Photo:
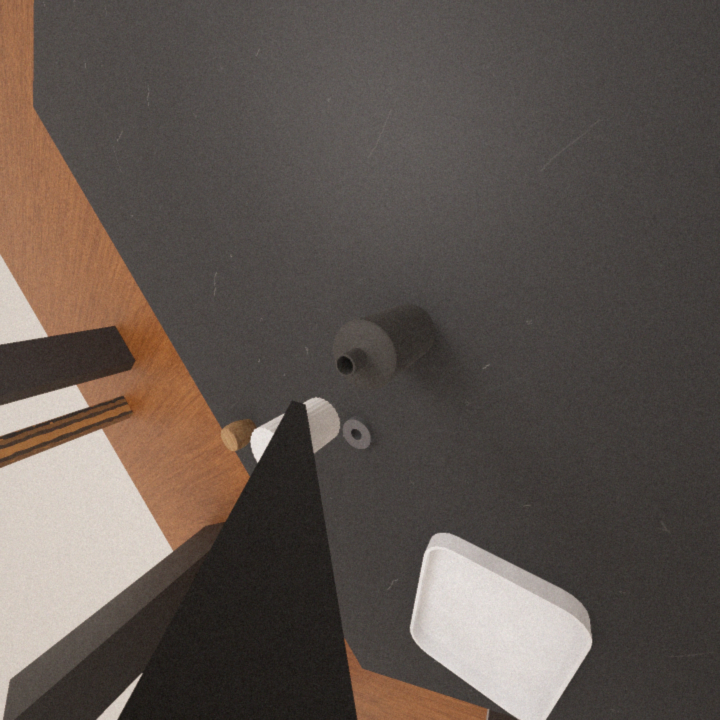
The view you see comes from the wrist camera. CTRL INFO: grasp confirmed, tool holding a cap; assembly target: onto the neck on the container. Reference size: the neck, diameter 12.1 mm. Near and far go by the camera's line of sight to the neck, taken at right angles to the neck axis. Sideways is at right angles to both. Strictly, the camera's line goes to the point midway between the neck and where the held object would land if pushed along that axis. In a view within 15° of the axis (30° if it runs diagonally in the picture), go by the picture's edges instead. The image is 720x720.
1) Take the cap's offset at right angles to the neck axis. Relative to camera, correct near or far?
Far
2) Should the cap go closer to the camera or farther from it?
Farther
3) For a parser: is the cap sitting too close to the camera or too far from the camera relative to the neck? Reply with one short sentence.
It is too close to the camera.
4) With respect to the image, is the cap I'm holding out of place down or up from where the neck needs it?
down
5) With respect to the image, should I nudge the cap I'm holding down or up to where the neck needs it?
up
